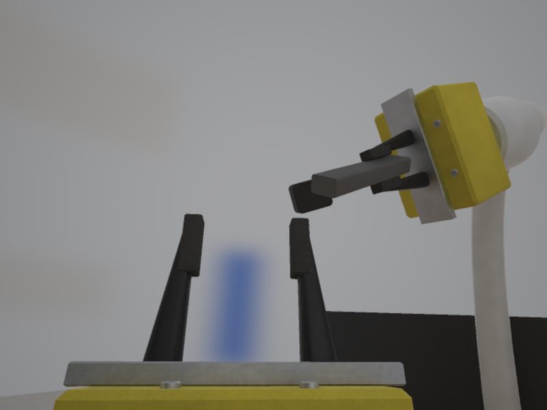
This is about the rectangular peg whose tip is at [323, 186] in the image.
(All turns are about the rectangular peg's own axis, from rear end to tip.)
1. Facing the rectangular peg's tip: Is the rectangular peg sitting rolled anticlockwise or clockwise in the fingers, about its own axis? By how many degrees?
clockwise, 27°
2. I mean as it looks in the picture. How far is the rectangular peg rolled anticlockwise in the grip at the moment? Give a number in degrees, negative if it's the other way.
-27
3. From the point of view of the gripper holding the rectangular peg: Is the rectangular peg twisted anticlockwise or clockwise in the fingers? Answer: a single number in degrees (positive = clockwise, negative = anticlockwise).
-27
